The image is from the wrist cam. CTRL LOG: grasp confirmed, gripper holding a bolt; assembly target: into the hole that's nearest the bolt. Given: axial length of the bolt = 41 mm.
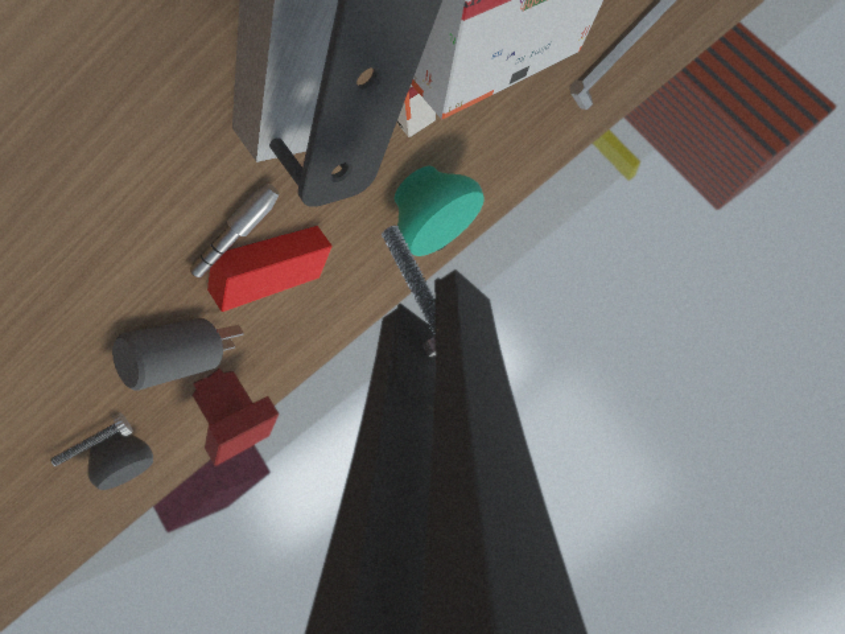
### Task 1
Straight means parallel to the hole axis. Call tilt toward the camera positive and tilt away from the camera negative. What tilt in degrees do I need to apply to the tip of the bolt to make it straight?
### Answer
-4°
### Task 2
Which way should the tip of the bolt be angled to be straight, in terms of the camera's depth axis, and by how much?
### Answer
Away from the camera, 4°
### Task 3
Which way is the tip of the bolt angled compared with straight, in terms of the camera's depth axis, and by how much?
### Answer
Toward the camera, 4°
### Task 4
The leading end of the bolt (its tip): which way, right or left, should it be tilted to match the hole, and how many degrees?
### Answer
Left, 10°
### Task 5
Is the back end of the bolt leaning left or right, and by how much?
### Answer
Left, 10°
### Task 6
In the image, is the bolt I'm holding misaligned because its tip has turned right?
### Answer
Yes
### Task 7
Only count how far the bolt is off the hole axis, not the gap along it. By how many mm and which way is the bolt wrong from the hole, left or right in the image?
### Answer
0.8 mm right
